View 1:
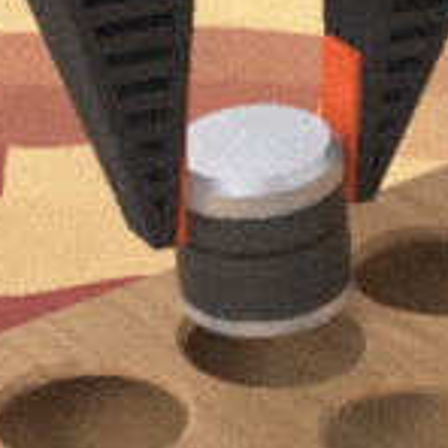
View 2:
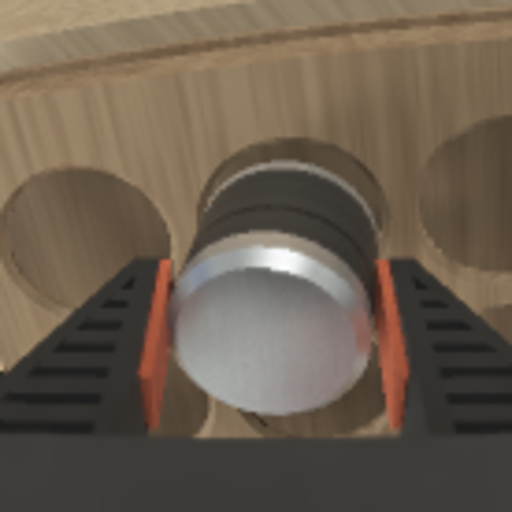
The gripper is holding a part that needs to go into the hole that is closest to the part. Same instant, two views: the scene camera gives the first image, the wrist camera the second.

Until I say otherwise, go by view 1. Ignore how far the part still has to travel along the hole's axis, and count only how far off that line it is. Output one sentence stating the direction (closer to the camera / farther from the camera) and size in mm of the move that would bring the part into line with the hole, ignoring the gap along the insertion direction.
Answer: Move it 1.5 mm closer to the camera.
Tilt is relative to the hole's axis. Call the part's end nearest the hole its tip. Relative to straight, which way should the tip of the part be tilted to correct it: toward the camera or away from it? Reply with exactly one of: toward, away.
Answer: toward
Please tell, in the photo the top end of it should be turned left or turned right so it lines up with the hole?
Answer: right
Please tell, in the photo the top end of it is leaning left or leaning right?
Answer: left
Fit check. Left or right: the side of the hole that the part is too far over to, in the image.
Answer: Left
